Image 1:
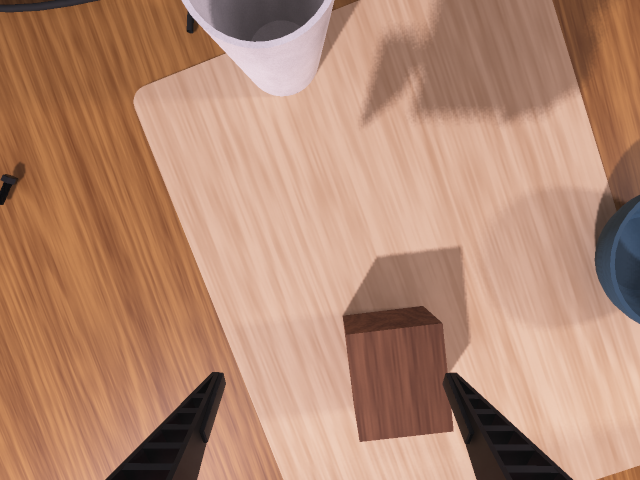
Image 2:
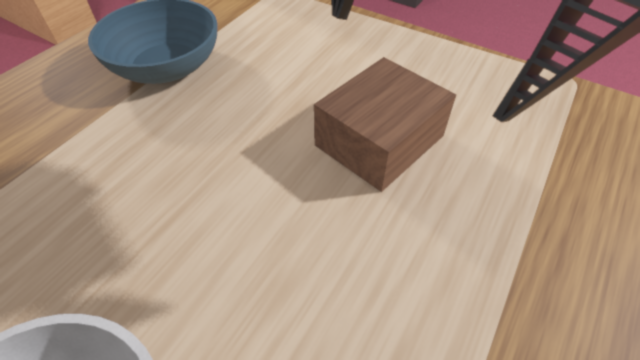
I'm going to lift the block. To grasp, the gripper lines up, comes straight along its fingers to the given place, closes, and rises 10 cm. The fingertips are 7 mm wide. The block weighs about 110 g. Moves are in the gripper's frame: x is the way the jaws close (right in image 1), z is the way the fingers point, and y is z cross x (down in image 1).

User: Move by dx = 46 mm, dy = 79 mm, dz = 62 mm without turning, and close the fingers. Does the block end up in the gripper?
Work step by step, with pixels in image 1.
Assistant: Open fingertips: (330, 373) and (457, 373)
Their height above the table: 22 mm
Way in: clear.
The fingers overlap it by 20 mm from their tips.
Width at the pads: 64 mm
Once gripped, the pads press on it about 5° from head-on.
Weight: about 110 g
Center of mass: (393, 368)
The pads can hold that.
Answer: Yes.

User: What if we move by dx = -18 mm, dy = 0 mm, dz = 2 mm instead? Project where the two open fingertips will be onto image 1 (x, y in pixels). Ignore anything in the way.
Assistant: (183, 374) and (399, 374)

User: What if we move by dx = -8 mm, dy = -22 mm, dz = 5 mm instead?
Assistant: (200, 329) and (429, 329)

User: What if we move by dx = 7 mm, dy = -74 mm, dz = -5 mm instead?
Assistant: (204, 222) and (524, 220)

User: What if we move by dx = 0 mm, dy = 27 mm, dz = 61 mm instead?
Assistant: (259, 320) and (402, 320)

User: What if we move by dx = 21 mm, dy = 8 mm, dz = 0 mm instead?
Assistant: (276, 389) and (489, 389)

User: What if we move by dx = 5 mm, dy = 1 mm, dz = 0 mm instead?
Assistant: (236, 379) and (453, 380)

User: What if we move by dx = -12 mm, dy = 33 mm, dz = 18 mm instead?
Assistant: (222, 388) and (395, 388)

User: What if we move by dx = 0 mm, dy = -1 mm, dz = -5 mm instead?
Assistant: (221, 386) and (448, 387)
